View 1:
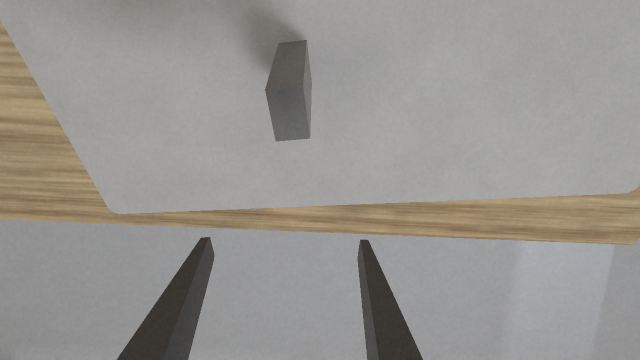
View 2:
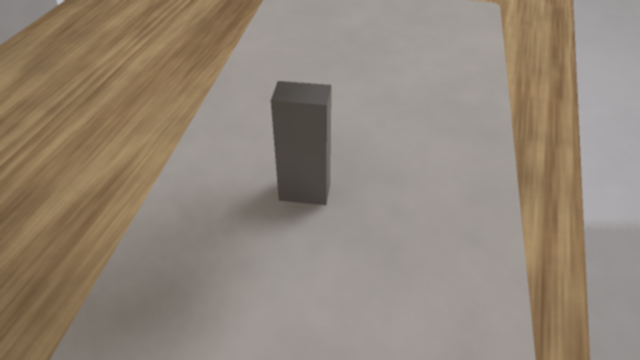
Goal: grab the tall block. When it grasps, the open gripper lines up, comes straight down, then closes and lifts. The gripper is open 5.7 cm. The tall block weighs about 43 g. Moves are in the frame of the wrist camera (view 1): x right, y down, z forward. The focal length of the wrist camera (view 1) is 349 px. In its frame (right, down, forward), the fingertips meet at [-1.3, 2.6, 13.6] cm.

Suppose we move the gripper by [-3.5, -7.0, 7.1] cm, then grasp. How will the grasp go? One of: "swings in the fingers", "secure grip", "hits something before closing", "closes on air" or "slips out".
hits something before closing

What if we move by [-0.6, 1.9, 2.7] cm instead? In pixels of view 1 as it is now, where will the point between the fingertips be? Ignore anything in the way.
[278, 277]

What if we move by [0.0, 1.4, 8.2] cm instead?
[298, 244]
